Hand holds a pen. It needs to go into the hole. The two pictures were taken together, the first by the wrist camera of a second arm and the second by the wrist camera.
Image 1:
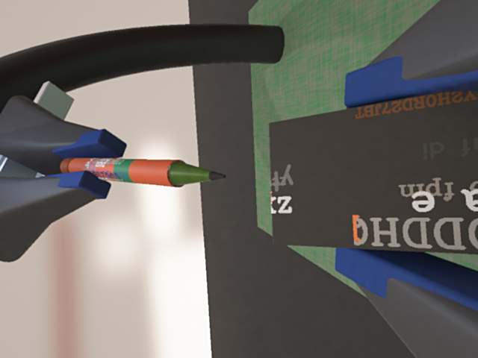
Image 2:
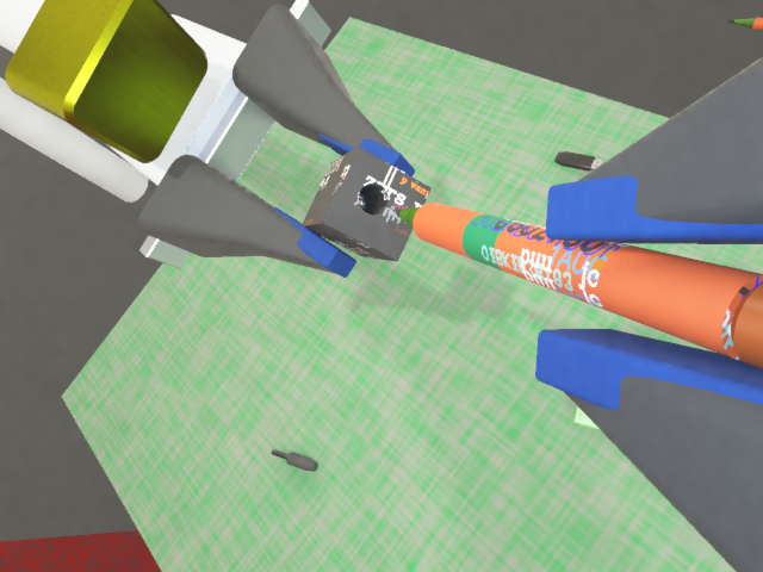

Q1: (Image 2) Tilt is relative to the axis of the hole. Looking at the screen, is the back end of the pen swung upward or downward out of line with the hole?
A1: downward
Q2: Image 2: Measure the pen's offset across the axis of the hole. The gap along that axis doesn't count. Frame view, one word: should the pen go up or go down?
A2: up
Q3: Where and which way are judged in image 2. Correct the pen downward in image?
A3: No
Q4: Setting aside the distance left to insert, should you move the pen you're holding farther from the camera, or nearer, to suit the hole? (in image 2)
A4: Farther
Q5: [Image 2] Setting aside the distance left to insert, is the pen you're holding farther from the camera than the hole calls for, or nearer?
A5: Nearer
